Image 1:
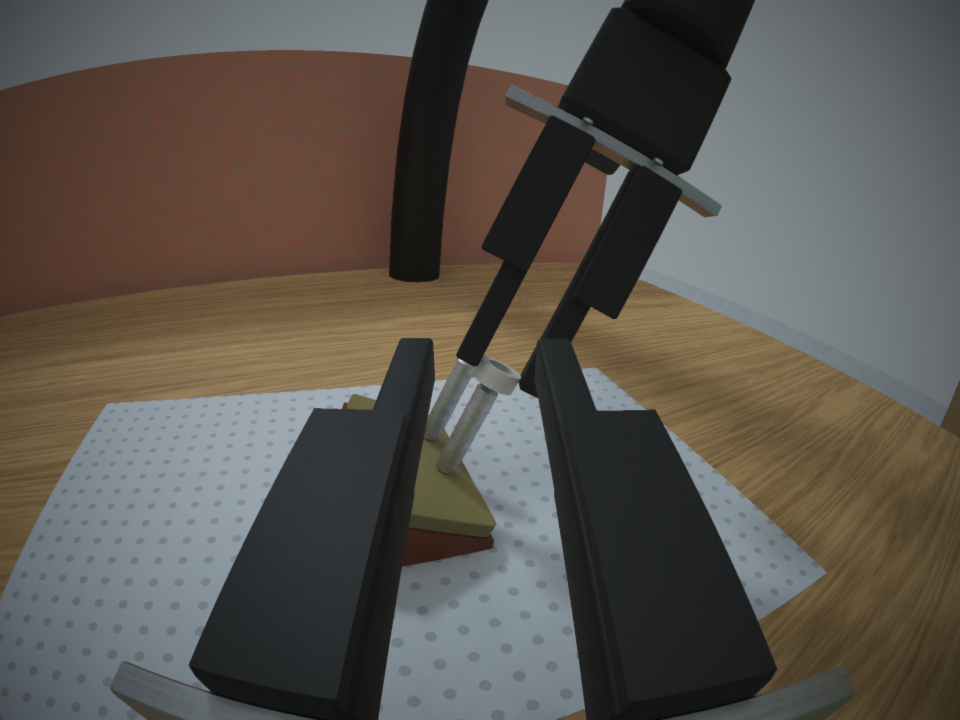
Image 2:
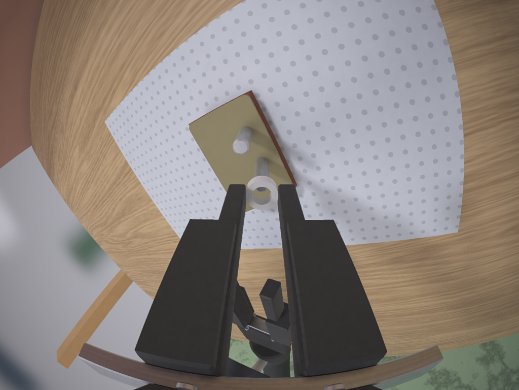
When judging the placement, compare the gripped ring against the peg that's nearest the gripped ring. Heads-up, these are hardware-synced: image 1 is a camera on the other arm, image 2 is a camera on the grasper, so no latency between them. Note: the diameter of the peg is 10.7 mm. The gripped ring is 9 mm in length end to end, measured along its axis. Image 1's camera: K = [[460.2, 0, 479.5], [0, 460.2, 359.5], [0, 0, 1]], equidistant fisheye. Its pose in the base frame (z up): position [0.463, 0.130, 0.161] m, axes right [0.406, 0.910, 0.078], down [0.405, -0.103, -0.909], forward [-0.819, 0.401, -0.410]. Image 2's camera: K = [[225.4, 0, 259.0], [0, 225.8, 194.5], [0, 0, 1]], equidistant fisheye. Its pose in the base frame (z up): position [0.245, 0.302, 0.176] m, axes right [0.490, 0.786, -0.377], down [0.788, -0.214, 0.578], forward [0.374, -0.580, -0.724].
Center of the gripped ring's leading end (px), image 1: (492, 383)
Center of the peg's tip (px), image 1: (489, 387)
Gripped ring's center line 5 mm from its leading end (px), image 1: (497, 374)
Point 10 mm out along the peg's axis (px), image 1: (499, 368)
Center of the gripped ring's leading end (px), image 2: (261, 189)
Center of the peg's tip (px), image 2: (261, 185)
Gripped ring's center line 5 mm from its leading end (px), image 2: (261, 193)
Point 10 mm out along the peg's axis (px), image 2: (261, 192)
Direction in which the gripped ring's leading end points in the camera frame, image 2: [-0.01, -0.45, 0.89]
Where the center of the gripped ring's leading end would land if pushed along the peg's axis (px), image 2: (261, 188)
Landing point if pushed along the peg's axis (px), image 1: (489, 388)
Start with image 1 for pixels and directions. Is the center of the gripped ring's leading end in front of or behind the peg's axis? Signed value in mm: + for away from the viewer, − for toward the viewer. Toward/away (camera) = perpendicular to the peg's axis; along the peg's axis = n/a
-2
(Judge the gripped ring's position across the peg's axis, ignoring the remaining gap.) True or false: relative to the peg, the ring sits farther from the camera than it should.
False
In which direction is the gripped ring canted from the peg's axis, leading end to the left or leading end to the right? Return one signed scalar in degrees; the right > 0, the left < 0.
-1
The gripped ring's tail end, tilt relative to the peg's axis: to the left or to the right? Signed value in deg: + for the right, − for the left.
1
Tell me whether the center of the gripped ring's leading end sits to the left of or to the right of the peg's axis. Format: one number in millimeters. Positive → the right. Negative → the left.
0
